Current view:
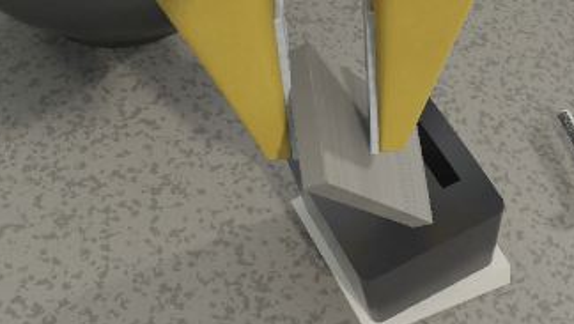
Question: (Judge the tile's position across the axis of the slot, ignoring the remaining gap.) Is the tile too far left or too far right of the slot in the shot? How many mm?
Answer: Left, 2.4 mm
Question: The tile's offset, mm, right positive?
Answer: -2.4 mm
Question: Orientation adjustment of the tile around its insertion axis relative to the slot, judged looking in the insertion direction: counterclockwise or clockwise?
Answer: counterclockwise
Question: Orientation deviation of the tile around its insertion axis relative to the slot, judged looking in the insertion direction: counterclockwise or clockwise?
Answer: clockwise
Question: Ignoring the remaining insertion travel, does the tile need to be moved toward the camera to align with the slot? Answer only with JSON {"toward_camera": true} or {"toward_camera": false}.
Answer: {"toward_camera": false}
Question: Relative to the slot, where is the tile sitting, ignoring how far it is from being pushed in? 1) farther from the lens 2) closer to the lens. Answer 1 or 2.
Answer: 2
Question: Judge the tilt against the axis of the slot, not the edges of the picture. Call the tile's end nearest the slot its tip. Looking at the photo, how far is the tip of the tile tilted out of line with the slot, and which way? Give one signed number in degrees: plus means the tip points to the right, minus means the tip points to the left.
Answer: 21°
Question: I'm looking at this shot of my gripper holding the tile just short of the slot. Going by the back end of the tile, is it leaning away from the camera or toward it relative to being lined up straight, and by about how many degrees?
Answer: Toward the camera, 15°
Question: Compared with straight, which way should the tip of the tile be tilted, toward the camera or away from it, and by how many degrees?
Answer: Toward the camera, 15°
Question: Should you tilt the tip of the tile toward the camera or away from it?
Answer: toward
